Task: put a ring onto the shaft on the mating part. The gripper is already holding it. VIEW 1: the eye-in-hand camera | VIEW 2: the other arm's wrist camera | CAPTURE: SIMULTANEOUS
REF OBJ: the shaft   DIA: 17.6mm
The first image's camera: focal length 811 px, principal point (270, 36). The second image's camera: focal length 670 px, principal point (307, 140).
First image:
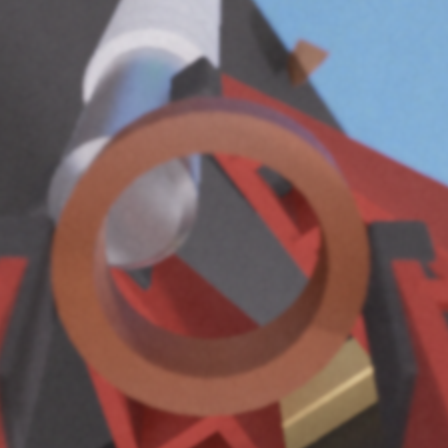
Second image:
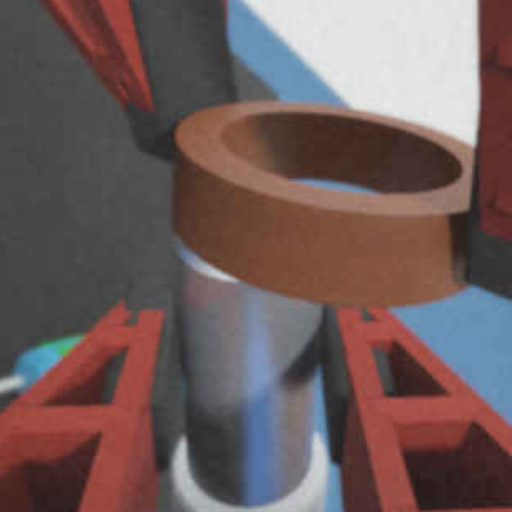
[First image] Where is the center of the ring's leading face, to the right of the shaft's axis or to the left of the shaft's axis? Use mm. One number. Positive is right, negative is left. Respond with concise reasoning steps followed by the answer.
Leading end at (213, 237), shaft at (121, 211)
Gap along the axis ≈ 4.5 mm
Pushed straight on, it lands at (213, 217)
Its miss has a component of 92.4 px right
Scale that way ≈ 8.54 px/mm
Offset = 92.4 / 8.54 = 10.8 mm
Answer: 10.8
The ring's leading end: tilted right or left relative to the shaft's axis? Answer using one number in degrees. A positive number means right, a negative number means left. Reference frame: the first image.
1
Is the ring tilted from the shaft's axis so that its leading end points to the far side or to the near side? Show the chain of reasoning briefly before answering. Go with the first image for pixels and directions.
If it were straight, the ring would be seen about 30° from end-on
It's seen about 21° from end-on
Its rear end leans 30 - 21 = 9° to the near side, so its leading end points to the far side
Answer: Far side
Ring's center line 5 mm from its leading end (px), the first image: (212, 254)
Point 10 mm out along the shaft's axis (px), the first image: (109, 258)
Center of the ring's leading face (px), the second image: (329, 223)
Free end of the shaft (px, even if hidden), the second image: (251, 222)
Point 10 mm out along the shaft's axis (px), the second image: (252, 144)
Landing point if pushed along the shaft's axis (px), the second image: (327, 259)
